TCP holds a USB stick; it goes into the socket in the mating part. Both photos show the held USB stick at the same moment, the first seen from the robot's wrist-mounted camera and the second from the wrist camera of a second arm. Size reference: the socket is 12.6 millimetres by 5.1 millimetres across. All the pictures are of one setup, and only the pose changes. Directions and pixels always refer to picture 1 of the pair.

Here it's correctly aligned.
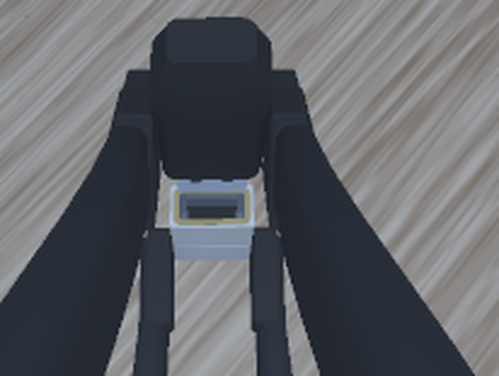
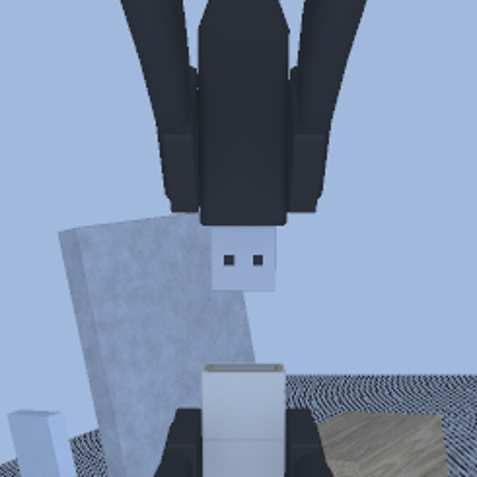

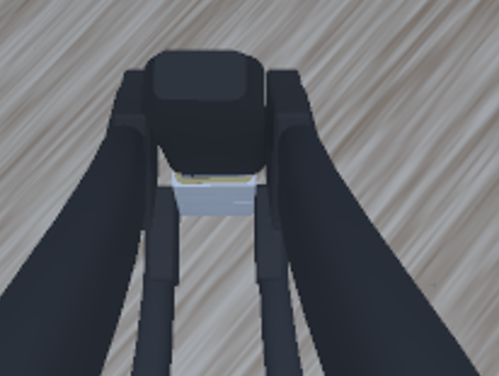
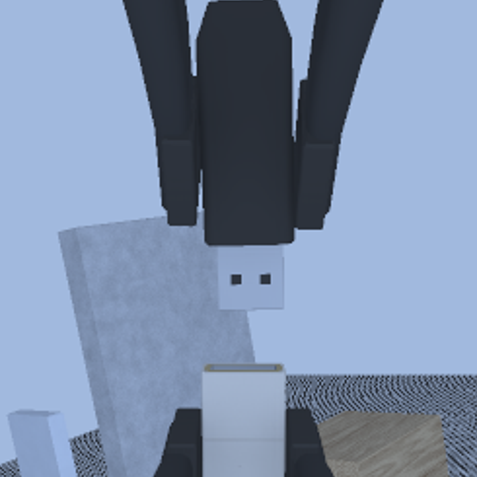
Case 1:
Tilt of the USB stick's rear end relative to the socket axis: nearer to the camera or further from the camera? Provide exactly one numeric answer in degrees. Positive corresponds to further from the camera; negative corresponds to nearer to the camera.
-4

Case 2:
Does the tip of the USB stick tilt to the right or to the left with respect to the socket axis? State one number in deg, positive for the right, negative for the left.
2

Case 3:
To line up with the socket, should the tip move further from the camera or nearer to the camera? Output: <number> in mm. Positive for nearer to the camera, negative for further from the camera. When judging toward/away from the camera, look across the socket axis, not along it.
-3.5
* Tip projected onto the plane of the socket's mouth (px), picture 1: x=222, y=181
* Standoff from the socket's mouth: 12.0 mm
